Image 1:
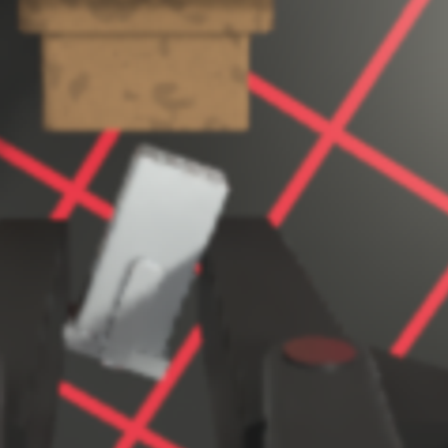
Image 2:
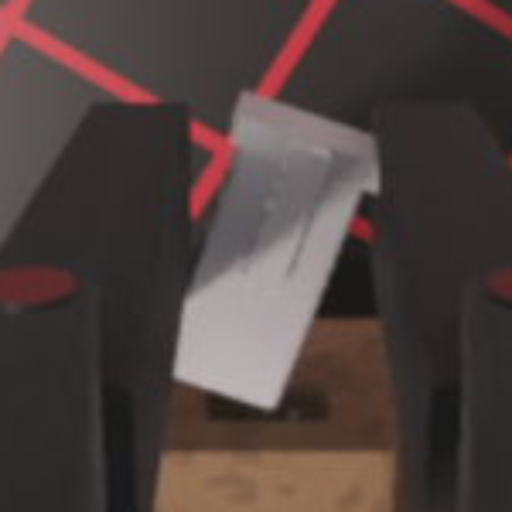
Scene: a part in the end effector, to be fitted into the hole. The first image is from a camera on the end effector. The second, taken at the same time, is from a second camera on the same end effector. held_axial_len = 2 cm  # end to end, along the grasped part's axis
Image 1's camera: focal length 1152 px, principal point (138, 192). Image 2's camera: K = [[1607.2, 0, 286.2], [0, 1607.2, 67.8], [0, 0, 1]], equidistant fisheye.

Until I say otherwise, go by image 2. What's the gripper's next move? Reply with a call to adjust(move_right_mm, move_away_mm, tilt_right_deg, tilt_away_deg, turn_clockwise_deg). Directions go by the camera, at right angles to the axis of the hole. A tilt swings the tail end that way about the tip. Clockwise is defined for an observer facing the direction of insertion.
adjust(3.7, 3.5, -20, -1, 0)
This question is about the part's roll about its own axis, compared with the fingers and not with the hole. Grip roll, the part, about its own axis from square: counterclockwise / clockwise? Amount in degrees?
0°
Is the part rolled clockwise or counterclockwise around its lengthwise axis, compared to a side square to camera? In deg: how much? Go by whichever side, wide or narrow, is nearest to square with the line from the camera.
counterclockwise, 7°
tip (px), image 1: (183, 164)
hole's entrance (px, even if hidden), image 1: (144, 116)
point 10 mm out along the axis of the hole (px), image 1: (144, 216)
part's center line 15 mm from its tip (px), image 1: (128, 304)
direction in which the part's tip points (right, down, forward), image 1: [0.35, -0.91, -0.22]
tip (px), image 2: (217, 374)
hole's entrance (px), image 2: (267, 401)
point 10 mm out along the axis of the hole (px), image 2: (266, 280)
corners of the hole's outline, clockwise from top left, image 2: (208, 381), (327, 381), (329, 421), (204, 421)
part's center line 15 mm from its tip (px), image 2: (288, 191)
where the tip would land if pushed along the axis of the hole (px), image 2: (218, 423)
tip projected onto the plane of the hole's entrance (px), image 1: (183, 122)
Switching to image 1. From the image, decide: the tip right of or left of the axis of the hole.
right
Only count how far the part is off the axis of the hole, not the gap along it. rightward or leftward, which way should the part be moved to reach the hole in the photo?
leftward
